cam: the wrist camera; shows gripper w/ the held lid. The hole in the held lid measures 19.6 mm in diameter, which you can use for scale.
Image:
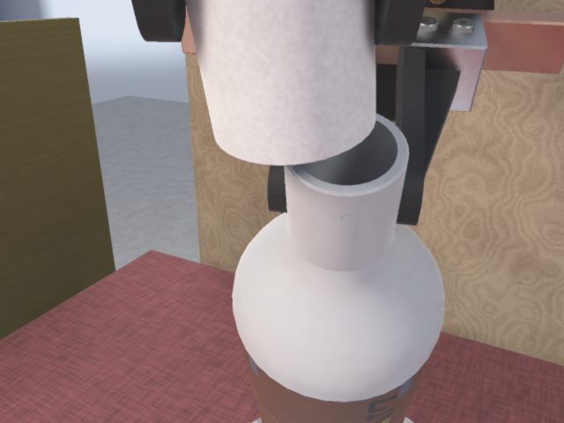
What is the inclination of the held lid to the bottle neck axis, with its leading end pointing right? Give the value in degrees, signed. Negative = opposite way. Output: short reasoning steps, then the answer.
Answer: Leading end at [294, 123]
10 mm back along its center line: [286, 54]
If it were straight, that would be at [291, 64]
The difference has a component of 5.8 px left
At about 7.74 px/mm, that's 5.8 / 7.74 = 0.7 mm
Its tail end leans asin(0.7 / 10) = 4° that way, so its leading end points right
Answer: +4
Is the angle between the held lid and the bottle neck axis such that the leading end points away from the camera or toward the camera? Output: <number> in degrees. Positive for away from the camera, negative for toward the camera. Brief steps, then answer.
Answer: If it were straight, the held lid would be seen about 48° from end-on
It's seen about 63° from end-on
Its tail end leans 63 - 48 = 15° away from the camera, so its leading end points toward the camera
Answer: -15
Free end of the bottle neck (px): [345, 146]
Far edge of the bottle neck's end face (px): [344, 105]
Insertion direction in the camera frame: [0.05, 0.62, 0.78]
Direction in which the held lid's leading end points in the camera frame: [0.11, 0.79, 0.60]
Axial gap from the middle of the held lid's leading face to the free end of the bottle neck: 4.7 mm
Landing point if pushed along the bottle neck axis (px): [295, 146]
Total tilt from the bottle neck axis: 15°
